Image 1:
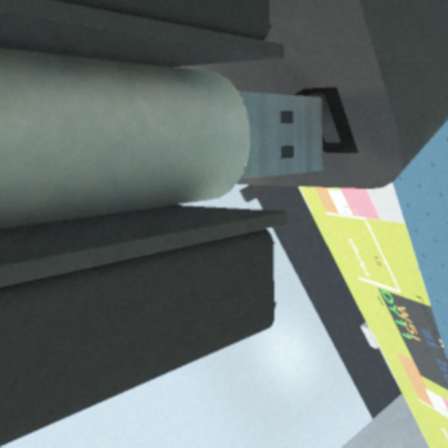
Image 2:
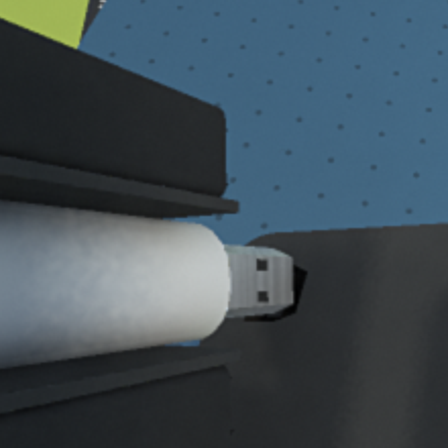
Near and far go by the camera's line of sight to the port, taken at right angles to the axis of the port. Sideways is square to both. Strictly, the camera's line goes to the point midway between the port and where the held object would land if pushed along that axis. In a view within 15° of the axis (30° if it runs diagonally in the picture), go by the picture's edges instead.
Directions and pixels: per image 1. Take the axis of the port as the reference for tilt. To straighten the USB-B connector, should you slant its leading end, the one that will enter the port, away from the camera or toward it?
toward
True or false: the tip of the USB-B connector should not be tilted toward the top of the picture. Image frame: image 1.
False
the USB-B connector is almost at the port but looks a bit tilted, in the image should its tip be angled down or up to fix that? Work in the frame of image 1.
its tip should be angled up.
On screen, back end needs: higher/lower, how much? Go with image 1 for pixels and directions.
Lower, 24°
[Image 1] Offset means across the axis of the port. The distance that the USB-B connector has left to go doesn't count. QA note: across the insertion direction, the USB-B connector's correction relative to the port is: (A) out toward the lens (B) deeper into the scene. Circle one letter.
A
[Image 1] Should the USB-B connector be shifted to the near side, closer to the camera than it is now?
Yes
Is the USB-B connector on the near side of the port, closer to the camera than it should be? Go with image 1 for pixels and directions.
No
